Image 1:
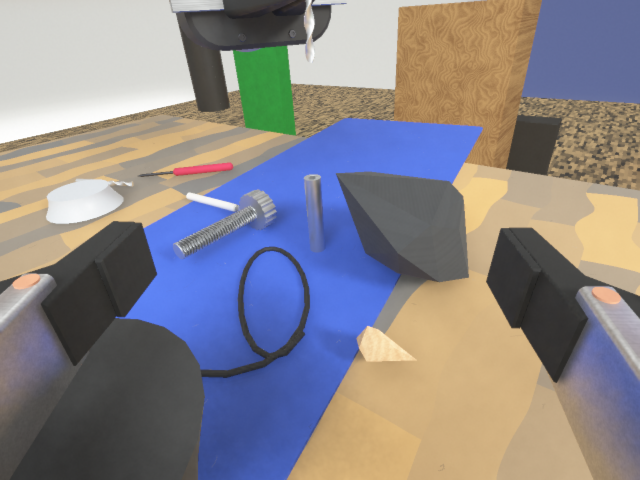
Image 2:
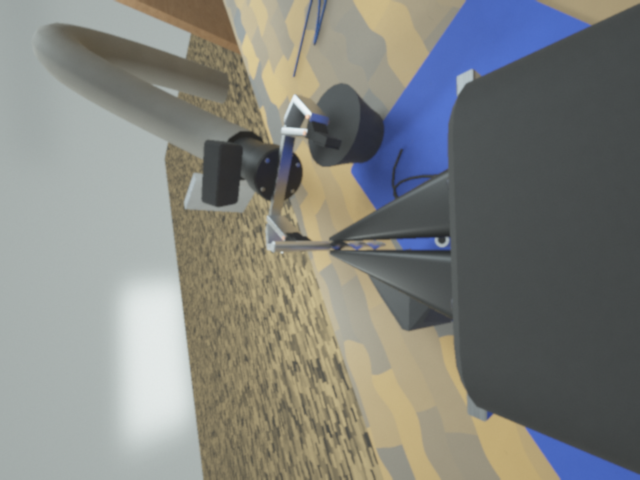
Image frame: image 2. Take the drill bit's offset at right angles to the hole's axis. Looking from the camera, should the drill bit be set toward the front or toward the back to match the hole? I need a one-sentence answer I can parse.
It should be set toward the front.

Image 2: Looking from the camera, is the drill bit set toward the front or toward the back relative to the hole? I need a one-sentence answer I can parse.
It is set toward the back.

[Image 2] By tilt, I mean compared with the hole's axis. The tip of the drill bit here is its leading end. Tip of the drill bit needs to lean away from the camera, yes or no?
Yes

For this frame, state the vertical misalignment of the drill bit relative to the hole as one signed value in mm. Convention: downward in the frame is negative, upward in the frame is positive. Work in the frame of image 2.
-2.8 mm

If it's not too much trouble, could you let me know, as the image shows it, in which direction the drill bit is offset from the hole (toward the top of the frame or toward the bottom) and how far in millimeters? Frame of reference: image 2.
Toward the bottom of the frame, 2.8 mm

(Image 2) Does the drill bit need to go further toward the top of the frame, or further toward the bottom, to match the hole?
Further toward the top
